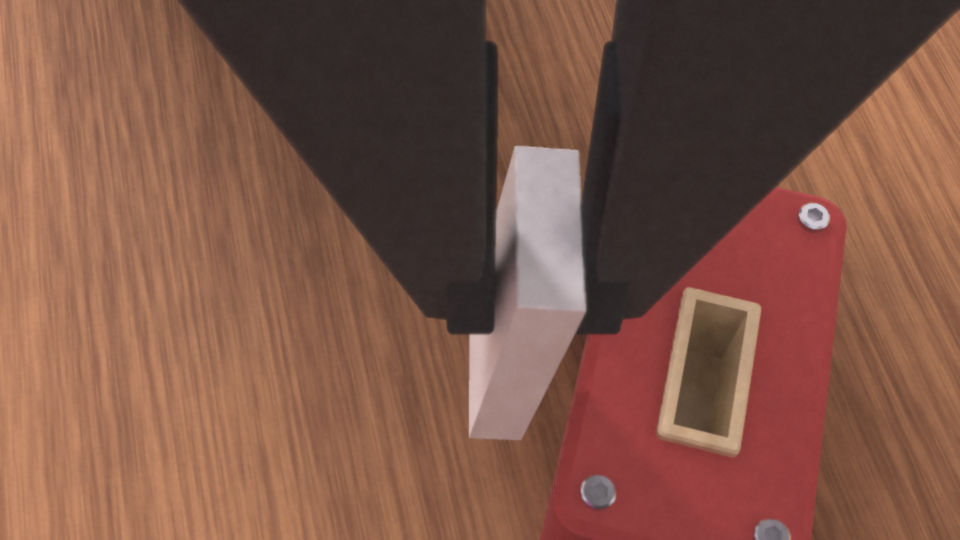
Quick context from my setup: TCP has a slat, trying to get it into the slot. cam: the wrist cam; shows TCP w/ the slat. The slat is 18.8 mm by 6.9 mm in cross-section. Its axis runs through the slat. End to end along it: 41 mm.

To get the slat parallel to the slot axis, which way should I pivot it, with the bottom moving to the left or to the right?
Right
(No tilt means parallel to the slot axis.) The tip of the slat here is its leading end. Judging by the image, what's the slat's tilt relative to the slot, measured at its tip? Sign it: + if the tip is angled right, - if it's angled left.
-6°
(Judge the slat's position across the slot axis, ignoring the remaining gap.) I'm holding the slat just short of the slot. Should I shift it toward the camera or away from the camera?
I should shift it away from the camera.
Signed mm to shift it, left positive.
-27 mm
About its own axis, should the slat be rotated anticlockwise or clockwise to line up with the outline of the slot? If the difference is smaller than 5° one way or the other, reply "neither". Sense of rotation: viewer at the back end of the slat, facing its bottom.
Clockwise
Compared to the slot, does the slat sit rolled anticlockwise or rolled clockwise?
Anticlockwise
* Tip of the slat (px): (494,372)
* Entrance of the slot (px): (711,366)
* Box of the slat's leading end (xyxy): [468, 307, 520, 440]
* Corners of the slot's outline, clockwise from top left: (696,299), (747,311), (728,437), (673,424)
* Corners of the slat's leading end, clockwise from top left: (469,307), (519,310), (520,440), (468,438)
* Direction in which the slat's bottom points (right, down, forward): [-0.13, 0.45, 0.89]
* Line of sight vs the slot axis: 27°
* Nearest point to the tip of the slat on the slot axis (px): (712,364)
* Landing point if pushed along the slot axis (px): (494,374)
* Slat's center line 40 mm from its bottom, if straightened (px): (511,218)
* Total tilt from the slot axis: 6°
